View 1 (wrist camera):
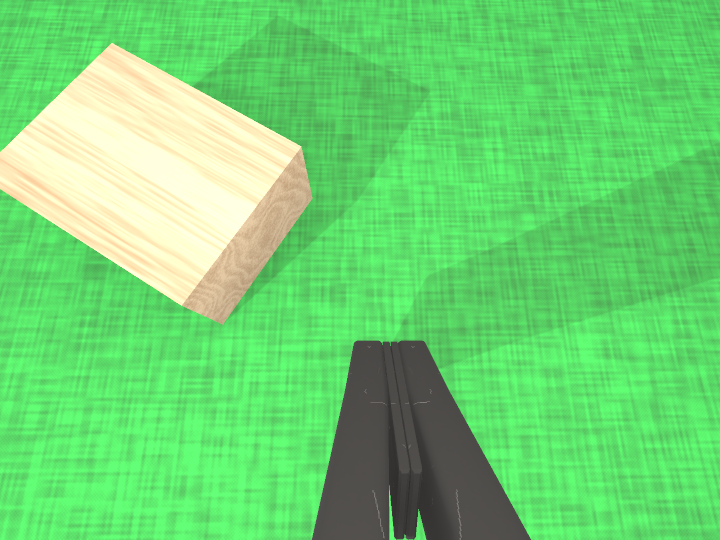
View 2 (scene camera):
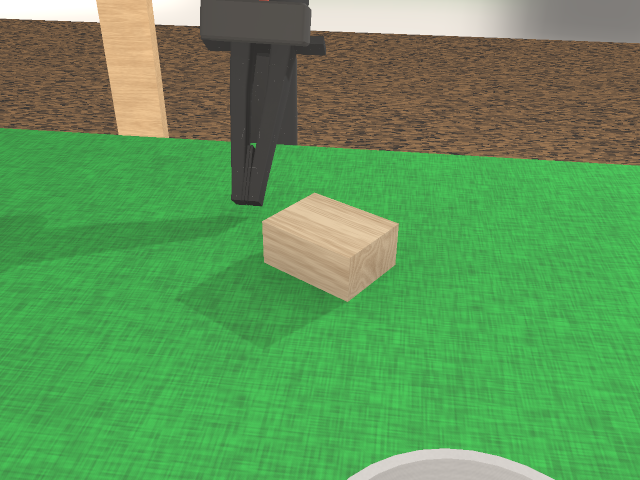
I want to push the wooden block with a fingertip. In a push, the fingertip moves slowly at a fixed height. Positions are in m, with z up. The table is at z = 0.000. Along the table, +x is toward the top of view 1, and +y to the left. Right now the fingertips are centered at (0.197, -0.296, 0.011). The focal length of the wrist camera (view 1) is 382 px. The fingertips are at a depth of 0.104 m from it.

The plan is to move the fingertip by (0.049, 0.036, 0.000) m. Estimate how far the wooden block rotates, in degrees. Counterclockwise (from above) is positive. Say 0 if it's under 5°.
16

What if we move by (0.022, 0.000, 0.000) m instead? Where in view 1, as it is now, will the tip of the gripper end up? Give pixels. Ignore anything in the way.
(386, 289)

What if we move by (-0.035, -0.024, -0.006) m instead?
(478, 505)

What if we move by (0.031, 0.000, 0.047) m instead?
(409, 179)

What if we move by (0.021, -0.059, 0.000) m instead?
(588, 294)
